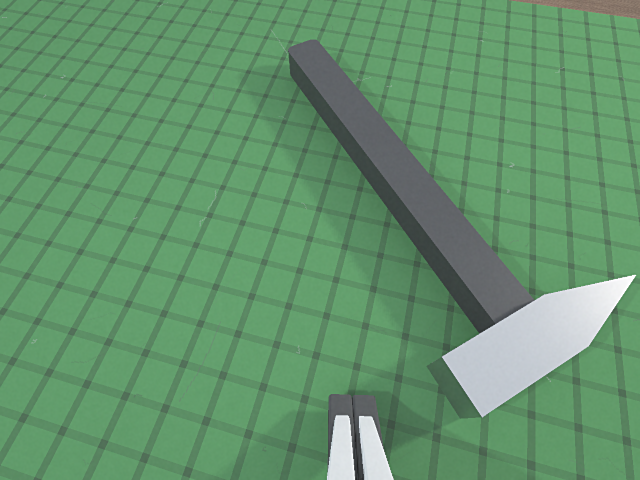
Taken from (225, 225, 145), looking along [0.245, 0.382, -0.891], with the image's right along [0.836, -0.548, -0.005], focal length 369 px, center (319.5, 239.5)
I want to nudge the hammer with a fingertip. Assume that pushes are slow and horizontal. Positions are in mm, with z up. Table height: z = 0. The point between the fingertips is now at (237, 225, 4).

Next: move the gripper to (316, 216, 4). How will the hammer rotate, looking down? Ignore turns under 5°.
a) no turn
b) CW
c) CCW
c
